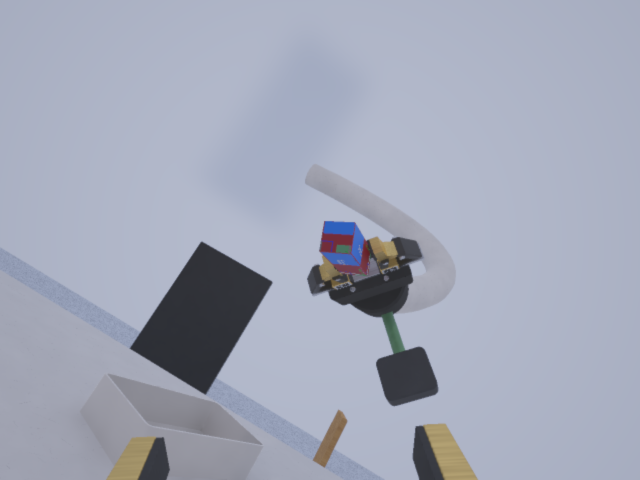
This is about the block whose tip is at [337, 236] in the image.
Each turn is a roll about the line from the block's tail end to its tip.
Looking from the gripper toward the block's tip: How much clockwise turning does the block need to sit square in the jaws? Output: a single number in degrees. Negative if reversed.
25

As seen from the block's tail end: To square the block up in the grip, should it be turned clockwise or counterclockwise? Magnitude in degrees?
25° clockwise

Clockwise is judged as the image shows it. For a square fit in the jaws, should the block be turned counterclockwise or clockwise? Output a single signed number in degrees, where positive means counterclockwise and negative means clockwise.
25
